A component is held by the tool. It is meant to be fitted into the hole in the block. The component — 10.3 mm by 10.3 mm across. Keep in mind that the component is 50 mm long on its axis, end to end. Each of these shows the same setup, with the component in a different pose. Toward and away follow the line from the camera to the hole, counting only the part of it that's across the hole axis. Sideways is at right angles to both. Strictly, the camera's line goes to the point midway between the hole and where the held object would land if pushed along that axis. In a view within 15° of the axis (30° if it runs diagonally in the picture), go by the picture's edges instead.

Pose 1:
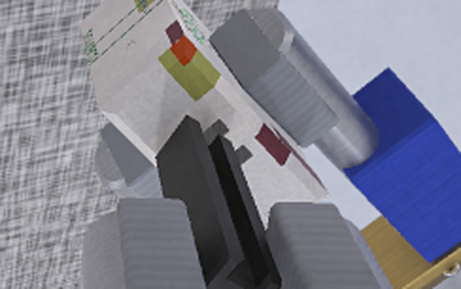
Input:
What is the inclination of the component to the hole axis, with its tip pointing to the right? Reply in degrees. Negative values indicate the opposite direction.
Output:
2
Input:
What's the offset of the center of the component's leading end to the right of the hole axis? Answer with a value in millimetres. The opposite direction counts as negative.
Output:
-3.3
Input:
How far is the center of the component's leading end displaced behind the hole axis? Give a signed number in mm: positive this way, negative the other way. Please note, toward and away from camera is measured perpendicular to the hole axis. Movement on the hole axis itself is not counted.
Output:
-3.6
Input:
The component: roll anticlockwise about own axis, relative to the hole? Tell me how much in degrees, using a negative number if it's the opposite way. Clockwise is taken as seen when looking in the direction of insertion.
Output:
15
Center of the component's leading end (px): (192, 147)
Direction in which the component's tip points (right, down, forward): [-0.02, -0.49, 0.87]
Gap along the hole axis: 0.4 mm

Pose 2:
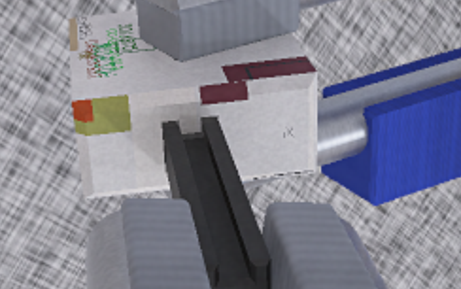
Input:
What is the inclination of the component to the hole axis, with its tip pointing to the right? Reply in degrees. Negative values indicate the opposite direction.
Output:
0
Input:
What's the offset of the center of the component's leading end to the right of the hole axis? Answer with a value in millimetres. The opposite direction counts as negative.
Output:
0.0
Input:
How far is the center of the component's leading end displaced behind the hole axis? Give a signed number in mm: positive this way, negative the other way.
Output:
0.0
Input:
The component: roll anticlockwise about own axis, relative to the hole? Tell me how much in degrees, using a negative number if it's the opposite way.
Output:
0
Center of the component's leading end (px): (192, 147)
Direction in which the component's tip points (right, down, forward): [-0.02, -0.49, 0.87]
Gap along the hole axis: 1.3 mm

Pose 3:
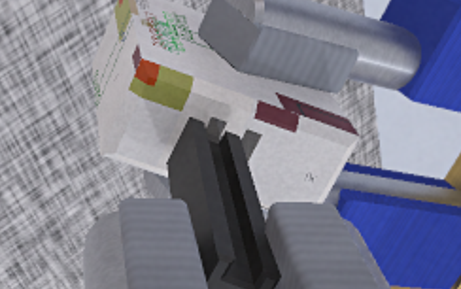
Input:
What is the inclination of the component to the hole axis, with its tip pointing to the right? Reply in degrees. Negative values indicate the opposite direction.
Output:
2
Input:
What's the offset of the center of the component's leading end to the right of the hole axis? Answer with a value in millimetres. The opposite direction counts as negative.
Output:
-3.9
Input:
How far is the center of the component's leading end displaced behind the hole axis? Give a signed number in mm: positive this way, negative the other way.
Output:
-3.1
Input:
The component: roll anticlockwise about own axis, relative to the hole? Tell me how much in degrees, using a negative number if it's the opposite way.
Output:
-1
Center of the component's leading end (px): (202, 147)
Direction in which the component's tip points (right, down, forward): [0.03, -0.49, 0.87]
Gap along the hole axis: 2.4 mm

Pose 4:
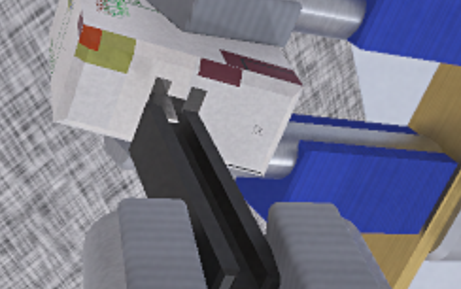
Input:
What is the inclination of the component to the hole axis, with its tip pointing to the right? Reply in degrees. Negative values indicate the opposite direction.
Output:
-5
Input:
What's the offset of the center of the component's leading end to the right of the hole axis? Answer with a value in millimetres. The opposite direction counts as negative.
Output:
-3.2
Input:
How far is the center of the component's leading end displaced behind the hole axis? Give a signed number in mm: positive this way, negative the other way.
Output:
-2.1
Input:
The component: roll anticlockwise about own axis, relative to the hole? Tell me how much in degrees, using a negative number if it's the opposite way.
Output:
1
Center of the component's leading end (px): (161, 129)
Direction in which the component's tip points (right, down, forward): [-0.16, -0.58, 0.80]
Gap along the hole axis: 12.0 mm

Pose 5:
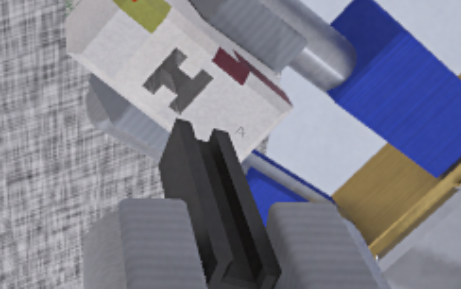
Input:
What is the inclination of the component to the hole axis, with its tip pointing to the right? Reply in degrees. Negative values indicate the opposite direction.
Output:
0
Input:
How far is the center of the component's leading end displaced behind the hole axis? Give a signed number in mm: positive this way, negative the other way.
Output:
4.2
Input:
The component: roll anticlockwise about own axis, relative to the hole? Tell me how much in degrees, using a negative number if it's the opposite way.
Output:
23
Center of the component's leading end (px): (192, 147)
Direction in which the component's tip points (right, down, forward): [-0.02, -0.49, 0.87]
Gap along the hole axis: 23.1 mm

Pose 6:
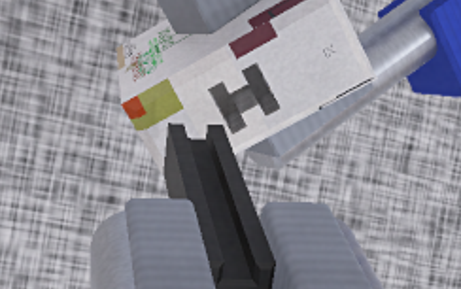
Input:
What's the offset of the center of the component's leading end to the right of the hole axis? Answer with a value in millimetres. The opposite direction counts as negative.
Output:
-12.6
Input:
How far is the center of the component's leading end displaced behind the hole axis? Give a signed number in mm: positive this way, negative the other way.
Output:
1.6
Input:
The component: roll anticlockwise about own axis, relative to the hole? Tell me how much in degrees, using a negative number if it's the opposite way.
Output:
-33
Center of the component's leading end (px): (192, 147)
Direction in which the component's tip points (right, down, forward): [-0.02, -0.49, 0.87]
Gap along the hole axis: 10.4 mm

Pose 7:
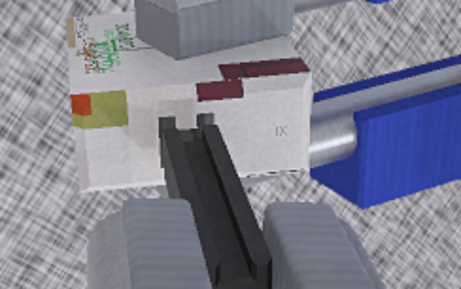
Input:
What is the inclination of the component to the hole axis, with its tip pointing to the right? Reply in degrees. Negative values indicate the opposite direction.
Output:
0
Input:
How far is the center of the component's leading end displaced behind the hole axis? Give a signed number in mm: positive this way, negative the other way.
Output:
0.0
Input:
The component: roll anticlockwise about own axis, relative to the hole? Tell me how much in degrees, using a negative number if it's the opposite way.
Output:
0
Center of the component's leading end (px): (190, 150)
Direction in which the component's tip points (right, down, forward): [-0.03, -0.48, 0.88]
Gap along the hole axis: 4.5 mm

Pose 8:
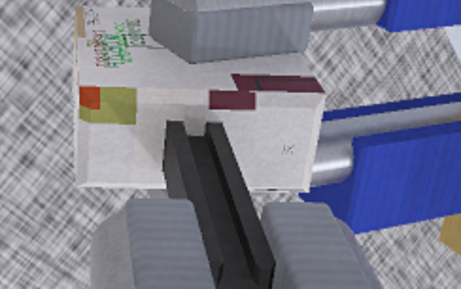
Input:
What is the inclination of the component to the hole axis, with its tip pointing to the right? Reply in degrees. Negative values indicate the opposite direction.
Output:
0
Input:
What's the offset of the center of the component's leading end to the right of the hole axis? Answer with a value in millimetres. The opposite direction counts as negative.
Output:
0.0
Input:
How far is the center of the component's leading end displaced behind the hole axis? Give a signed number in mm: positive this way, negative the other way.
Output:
0.0
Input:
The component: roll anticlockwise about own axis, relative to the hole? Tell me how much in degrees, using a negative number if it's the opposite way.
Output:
0
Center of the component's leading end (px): (192, 147)
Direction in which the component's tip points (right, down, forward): [-0.02, -0.49, 0.87]
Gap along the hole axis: 0.1 mm
